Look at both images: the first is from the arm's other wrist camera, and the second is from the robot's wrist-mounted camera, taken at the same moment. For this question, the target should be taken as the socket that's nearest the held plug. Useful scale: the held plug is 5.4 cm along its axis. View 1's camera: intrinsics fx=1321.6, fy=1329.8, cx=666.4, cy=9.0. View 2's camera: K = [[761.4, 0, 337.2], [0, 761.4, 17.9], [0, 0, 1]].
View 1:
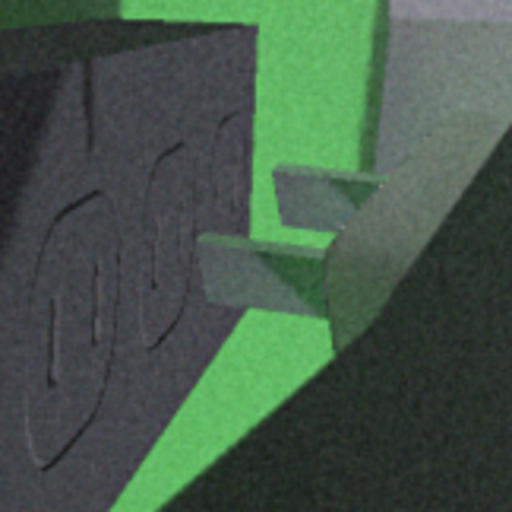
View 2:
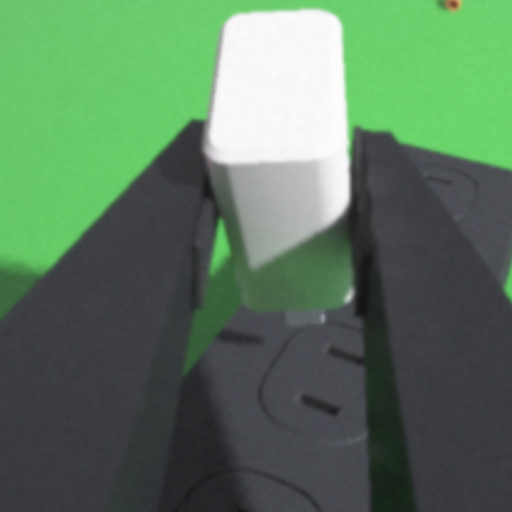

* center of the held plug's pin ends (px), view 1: (241,229)
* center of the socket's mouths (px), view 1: (77,321)
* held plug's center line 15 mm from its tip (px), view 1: (386,248)
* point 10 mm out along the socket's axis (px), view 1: (193,322)
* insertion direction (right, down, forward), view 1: [-0.99, -0.04, -0.14]
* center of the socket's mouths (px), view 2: (331,377)
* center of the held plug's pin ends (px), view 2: (306,288)
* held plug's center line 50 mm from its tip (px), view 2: (278,94)
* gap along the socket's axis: 0.0132 m
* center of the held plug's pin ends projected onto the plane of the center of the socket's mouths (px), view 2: (301,348)
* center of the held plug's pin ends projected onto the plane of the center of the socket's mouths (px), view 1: (93,226)

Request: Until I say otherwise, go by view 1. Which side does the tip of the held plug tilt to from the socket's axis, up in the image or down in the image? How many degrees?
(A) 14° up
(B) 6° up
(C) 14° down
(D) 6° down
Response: B

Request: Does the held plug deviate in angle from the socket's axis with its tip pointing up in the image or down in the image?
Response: up

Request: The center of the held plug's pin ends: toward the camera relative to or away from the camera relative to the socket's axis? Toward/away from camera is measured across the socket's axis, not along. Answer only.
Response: away

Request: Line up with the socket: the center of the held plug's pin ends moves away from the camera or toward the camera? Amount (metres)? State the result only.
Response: toward, 0.0023 m

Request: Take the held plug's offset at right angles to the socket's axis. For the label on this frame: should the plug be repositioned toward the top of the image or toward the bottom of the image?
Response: Bottom

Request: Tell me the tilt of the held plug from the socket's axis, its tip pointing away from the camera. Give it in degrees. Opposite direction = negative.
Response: 23

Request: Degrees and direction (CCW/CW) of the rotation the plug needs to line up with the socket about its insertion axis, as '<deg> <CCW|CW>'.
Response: 23 CW

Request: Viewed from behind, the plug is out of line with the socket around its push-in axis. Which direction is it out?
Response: Counterclockwise
